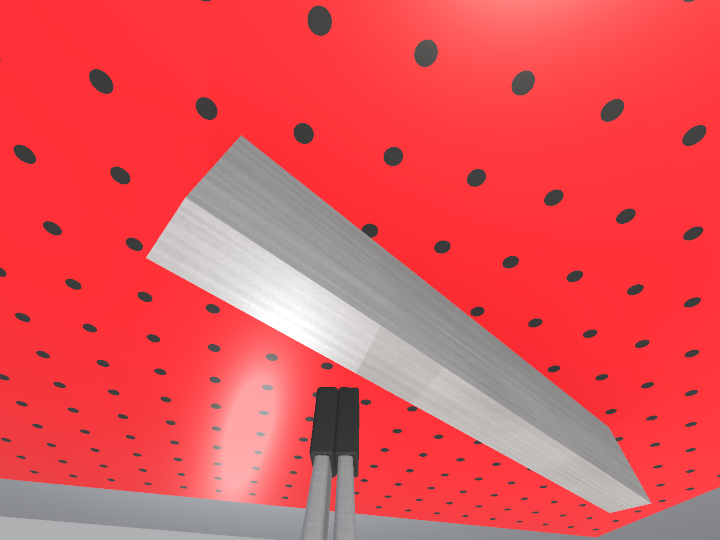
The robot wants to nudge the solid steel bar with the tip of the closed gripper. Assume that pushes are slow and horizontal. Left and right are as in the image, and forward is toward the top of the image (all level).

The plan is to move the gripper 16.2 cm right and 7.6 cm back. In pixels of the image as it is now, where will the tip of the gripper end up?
(660, 484)

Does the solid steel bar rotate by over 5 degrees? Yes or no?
No

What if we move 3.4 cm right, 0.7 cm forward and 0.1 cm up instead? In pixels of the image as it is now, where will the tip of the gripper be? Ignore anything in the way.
(430, 394)

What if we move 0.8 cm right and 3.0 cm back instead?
(359, 438)

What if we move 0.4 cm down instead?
(340, 390)

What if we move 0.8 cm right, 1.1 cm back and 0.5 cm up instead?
(361, 428)

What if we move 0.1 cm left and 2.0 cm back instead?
(339, 426)
